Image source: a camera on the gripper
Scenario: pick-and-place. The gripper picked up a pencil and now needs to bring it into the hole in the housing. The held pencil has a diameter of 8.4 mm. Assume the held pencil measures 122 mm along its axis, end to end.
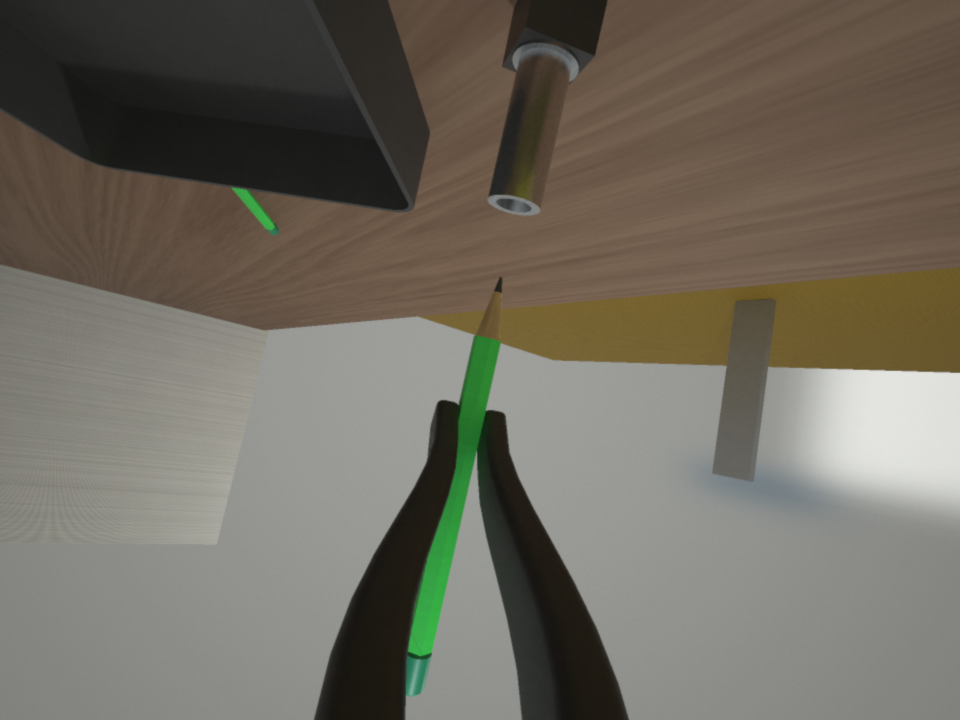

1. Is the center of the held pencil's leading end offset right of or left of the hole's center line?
Right

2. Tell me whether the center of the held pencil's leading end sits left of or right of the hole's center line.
Right

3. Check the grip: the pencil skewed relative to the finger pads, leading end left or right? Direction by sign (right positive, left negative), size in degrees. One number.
0
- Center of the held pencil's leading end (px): (501, 277)
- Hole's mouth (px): (513, 205)
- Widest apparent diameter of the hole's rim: 36 px
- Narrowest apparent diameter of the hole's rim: 12 px
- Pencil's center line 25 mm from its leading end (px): (482, 361)
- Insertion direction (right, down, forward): [0.22, -0.98, 0.01]
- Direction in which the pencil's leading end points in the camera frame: [0.22, -0.98, 0.01]
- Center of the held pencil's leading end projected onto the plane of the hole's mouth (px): (517, 205)
